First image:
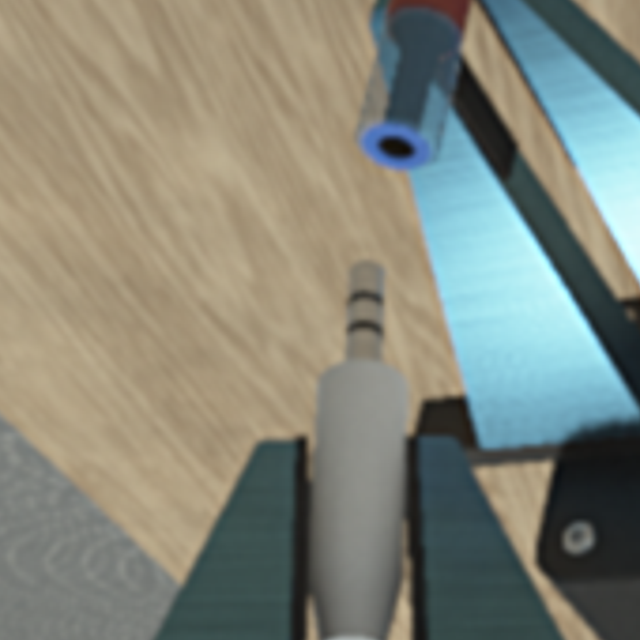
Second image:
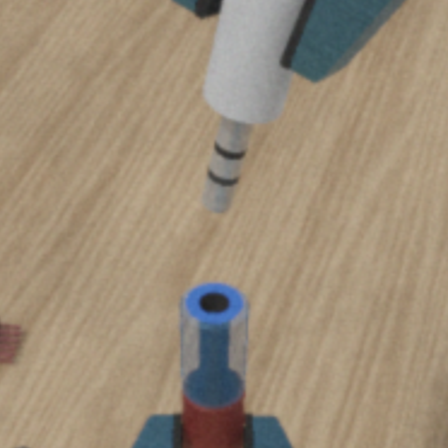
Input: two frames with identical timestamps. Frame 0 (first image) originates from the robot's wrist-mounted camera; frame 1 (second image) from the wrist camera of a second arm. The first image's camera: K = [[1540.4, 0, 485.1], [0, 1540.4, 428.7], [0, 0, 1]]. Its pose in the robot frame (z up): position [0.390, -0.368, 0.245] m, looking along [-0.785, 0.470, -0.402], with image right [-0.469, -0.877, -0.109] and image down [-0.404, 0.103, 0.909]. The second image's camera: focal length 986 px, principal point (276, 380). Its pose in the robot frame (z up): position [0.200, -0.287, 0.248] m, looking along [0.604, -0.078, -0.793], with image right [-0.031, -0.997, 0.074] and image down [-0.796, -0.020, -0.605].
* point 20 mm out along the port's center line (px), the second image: (215, 169)
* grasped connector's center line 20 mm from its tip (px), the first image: (360, 440)
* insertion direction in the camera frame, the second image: [-0.05, 0.67, 0.74]
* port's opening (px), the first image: (396, 147)
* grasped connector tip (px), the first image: (367, 268)

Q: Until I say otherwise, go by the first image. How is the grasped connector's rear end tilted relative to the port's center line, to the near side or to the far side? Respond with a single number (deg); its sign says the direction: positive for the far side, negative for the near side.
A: -7

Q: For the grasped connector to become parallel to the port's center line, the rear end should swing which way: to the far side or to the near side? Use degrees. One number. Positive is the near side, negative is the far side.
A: -7
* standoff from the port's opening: 14.9 mm

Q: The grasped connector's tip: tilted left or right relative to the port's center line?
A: left
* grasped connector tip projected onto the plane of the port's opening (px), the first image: (396, 147)
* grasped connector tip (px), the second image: (215, 206)
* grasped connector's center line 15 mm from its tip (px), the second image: (245, 90)
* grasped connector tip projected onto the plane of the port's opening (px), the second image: (214, 302)
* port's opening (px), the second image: (214, 303)
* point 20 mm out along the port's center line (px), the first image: (357, 311)
